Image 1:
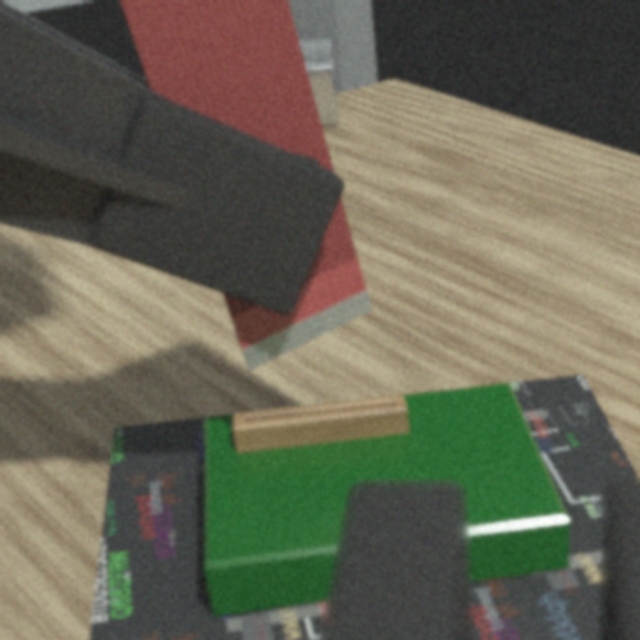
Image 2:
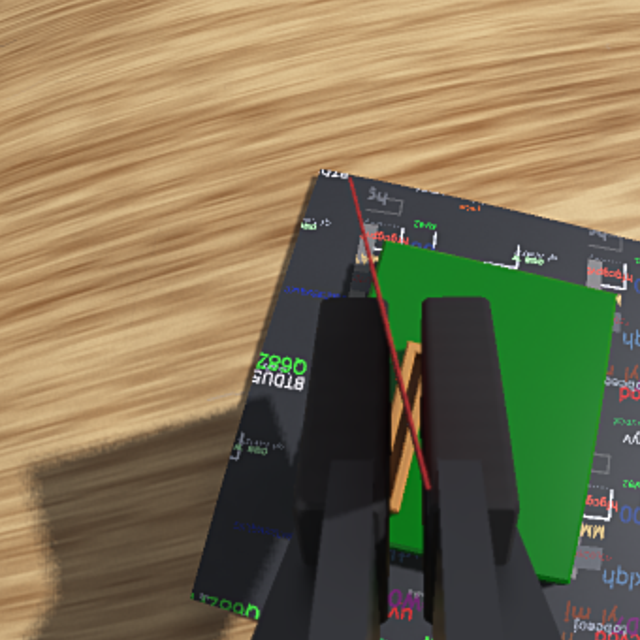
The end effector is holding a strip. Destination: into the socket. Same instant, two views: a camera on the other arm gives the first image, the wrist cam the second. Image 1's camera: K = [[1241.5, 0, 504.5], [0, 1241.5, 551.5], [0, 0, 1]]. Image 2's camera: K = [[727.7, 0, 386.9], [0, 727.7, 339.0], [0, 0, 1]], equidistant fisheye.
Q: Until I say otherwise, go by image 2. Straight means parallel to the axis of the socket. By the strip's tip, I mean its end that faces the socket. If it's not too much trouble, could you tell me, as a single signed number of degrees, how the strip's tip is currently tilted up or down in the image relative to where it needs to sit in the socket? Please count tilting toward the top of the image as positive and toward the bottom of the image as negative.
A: +9°
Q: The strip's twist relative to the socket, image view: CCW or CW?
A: CCW
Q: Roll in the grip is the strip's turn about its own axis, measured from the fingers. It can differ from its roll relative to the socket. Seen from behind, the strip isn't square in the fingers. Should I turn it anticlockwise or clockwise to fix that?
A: clockwise
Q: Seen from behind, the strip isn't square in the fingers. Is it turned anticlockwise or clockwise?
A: anticlockwise
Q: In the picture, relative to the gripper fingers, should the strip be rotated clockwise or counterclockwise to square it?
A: It should be rotated clockwise.
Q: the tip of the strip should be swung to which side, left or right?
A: left
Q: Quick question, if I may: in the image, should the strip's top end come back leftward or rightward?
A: It should come back 3° rightward.
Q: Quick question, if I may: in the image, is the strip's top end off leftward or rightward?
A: It is off 3° leftward.
